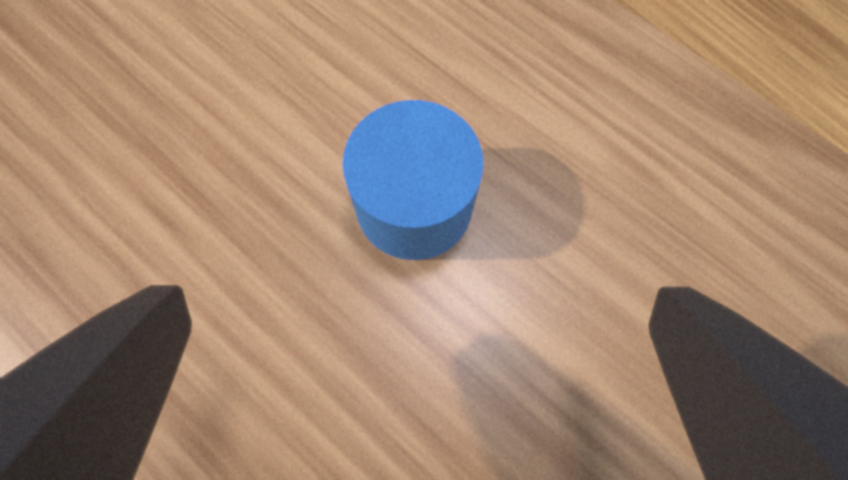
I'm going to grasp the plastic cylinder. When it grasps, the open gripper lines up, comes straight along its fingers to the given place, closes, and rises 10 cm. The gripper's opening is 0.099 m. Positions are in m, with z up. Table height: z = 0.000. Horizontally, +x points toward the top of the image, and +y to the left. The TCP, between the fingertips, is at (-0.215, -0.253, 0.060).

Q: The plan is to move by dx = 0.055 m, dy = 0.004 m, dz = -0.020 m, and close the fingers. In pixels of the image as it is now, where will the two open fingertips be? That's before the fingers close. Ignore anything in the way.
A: (230, 123) and (584, 124)

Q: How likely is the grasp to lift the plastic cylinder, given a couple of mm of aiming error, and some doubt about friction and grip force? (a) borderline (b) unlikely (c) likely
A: b
